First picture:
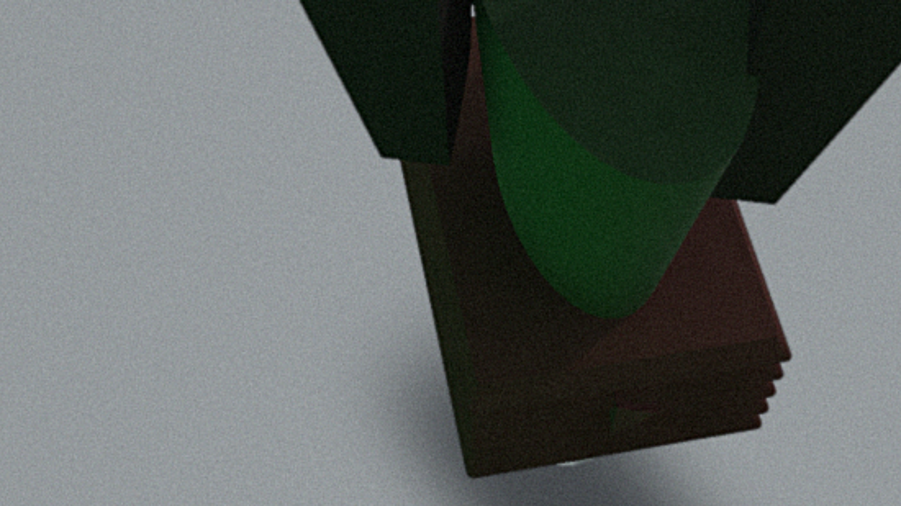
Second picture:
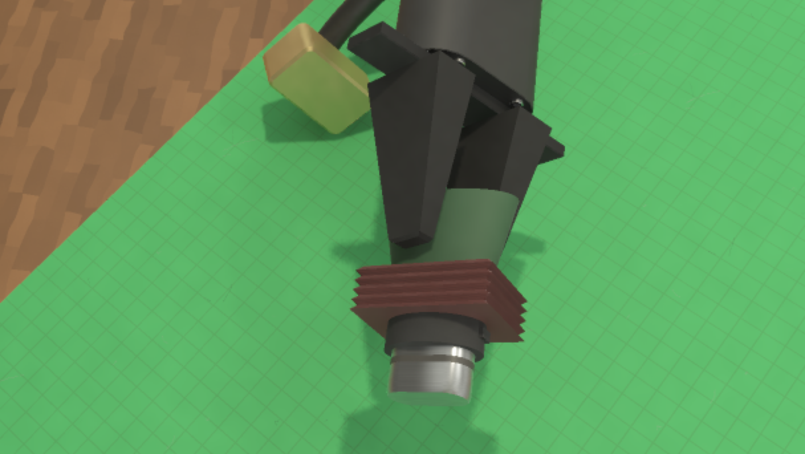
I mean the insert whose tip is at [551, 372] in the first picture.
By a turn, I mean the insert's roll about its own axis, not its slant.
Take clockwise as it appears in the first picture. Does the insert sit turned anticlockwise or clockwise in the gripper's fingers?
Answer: anticlockwise
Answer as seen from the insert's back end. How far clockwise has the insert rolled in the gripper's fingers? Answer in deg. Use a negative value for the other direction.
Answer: -18.8
